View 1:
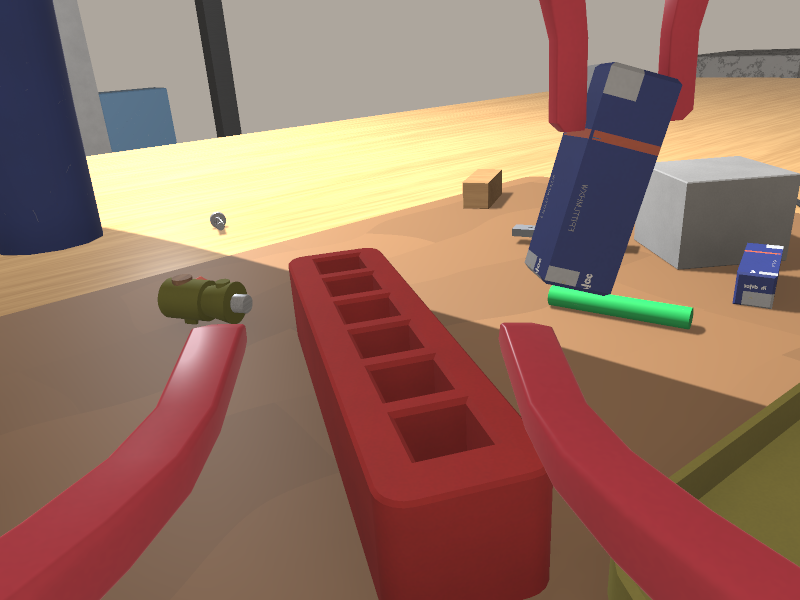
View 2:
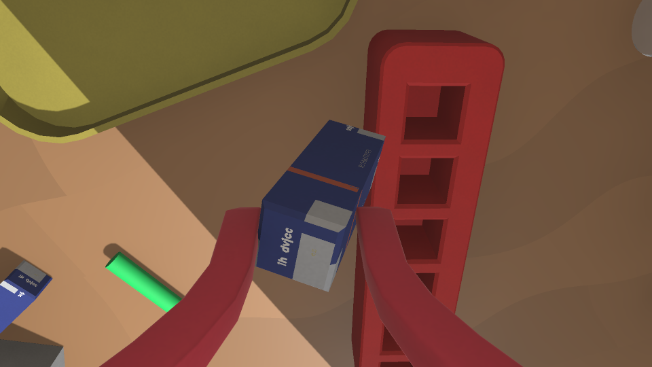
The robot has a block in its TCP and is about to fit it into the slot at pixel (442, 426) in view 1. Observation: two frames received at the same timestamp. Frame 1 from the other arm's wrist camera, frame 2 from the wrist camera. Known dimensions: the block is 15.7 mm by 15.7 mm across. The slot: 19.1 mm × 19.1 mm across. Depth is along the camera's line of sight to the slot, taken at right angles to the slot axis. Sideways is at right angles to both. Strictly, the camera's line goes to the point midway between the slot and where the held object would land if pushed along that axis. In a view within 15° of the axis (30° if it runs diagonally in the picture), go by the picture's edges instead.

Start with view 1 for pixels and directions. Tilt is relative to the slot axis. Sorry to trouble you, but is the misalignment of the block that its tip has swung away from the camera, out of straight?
No
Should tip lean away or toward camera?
away
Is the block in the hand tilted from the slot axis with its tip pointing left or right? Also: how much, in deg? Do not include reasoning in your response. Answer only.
Left, 16°
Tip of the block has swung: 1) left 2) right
1
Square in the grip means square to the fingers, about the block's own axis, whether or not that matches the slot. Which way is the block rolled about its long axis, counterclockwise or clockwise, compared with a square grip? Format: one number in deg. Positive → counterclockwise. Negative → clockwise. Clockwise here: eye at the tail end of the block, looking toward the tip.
-10
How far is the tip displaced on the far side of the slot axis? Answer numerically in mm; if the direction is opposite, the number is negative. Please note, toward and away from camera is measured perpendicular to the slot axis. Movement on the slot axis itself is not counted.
14
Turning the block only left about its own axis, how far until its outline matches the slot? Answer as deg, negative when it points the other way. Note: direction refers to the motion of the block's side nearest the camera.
-11
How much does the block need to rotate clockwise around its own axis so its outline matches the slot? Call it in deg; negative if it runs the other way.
-11
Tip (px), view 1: (564, 281)
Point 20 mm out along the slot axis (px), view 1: (439, 352)
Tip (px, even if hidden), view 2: (351, 152)
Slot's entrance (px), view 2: (434, 114)
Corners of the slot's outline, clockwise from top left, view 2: (410, 86), (466, 87), (457, 140), (404, 140)
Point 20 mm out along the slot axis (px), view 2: (452, 134)
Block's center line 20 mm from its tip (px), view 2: (333, 184)
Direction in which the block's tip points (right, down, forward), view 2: [0.27, -0.46, 0.85]
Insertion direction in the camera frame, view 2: [-0.04, -0.46, 0.89]
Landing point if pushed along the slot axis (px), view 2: (343, 117)
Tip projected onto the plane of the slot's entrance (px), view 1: (559, 399)
